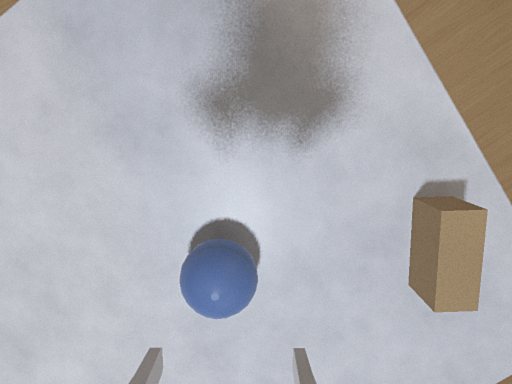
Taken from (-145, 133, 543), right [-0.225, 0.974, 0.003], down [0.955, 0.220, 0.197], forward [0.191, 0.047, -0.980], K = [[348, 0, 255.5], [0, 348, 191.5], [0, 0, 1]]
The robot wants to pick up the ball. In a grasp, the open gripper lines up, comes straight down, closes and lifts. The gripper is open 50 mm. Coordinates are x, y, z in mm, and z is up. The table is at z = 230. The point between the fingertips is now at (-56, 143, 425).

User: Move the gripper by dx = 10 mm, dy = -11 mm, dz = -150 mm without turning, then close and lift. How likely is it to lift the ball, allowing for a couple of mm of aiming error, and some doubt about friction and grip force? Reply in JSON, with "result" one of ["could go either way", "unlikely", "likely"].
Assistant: {"result": "unlikely"}

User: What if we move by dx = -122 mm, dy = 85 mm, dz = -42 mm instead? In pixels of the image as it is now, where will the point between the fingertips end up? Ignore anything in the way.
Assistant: (477, 98)

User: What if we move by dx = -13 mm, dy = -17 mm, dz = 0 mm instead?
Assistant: (191, 318)
